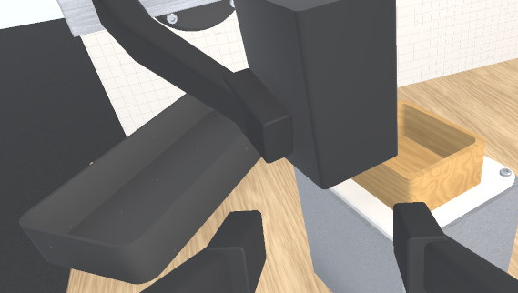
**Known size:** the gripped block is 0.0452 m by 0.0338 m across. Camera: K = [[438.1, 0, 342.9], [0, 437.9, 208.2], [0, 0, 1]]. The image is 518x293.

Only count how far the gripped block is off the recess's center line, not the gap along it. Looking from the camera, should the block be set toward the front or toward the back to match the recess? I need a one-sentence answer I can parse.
It should be set toward the back.
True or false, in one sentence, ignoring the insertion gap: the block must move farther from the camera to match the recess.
True, it must move farther from the camera.
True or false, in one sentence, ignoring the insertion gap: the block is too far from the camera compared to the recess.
False, it is not too far from the camera.
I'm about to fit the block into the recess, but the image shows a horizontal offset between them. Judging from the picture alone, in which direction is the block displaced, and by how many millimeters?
Left, 32.0 mm.
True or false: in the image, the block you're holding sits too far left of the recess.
True
